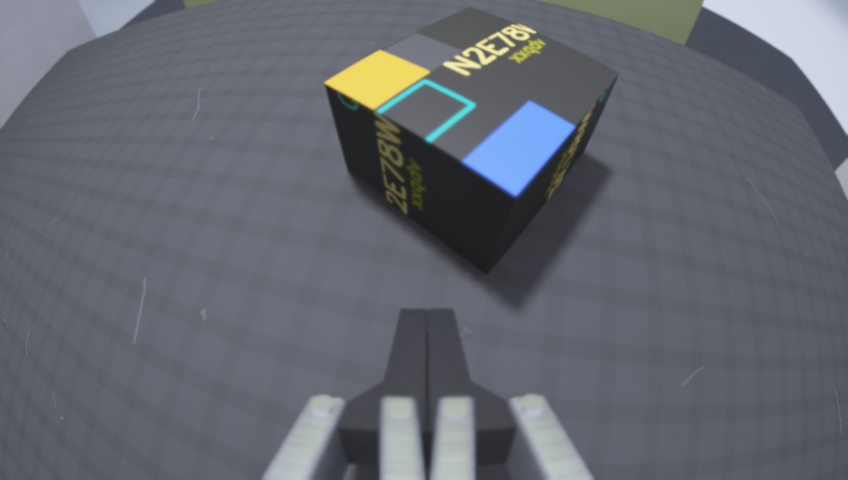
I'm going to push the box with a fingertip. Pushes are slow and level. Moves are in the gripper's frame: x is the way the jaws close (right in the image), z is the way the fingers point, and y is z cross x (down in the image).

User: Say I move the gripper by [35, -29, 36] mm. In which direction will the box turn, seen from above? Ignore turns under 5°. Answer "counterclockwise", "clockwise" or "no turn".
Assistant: counterclockwise

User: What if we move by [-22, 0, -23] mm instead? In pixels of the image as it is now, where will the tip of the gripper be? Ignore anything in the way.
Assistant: [335, 383]
